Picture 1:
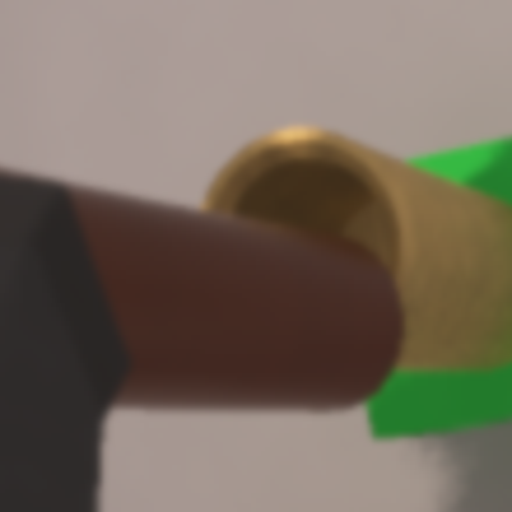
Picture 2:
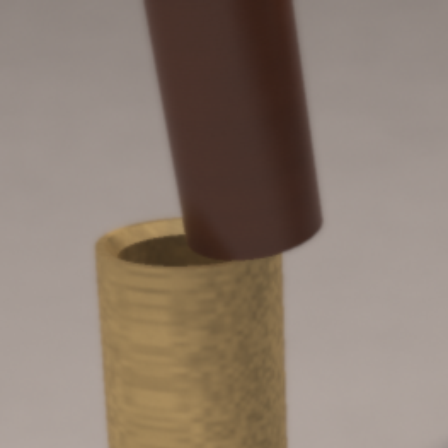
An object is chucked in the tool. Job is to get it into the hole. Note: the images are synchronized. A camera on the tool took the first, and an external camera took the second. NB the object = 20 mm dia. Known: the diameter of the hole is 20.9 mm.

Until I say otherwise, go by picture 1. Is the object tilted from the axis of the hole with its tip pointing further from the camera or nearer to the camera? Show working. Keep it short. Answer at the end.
If it were straight, the object would be seen about 22° from end-on
It's seen about 33° from end-on
Its back end leans 33 - 22 = 11° further from the camera, so its tip points nearer to the camera
Answer: Nearer
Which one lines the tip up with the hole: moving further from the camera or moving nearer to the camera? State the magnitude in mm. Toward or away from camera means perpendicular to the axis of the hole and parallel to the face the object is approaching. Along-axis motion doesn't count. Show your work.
Picture 1: tip at (327, 323), hole at (300, 245)
Picture 2: tip at (254, 229), hole at (188, 241)
Let g be the gap along the axis, d the offset away from picture 1's camera, and s the offset downward in picture 1
s ≈ 8.2 mm
In picture 1 it looks -4.6 mm out along the axis: 0.39 g + 0.92 d - 0.05 s = -4.6
In picture 2 it looks 1.4 mm out along the axis: 0.96 g - 0.19 d - 0.2 s = 1.4
Solving: g = 2.1 mm, d = -5.4 mm
Answer: 5.4 mm further
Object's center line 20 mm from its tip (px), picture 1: (221, 313)
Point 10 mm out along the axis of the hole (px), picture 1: (265, 237)
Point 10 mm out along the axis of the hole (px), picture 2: (185, 173)
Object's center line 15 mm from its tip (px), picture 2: (238, 130)
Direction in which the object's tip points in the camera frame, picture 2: [0.15, 0.83, 0.54]
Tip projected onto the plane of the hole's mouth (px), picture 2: (255, 242)
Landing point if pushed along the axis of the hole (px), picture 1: (334, 324)
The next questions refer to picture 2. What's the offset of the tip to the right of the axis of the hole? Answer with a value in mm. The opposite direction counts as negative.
9.6
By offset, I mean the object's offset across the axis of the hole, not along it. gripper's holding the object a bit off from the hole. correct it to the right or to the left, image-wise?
to the left
